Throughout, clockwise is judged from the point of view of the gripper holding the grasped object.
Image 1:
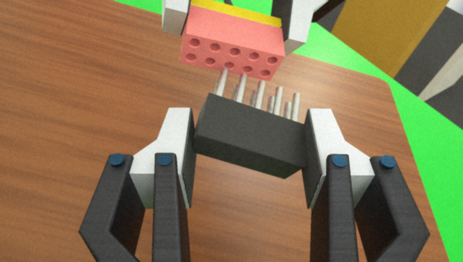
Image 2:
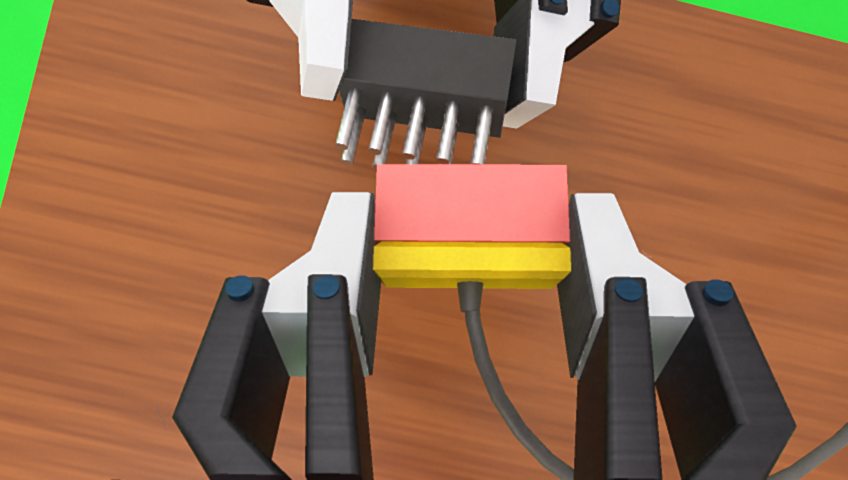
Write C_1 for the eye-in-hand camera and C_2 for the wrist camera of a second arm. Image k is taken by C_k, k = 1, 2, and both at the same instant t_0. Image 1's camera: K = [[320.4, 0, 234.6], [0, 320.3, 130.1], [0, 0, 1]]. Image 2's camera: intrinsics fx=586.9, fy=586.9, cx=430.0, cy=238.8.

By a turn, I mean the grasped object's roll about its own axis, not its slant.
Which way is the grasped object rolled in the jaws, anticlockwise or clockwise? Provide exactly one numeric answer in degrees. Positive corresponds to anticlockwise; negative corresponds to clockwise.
-17.8

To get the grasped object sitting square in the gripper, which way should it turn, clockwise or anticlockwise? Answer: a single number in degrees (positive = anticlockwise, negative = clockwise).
17.8
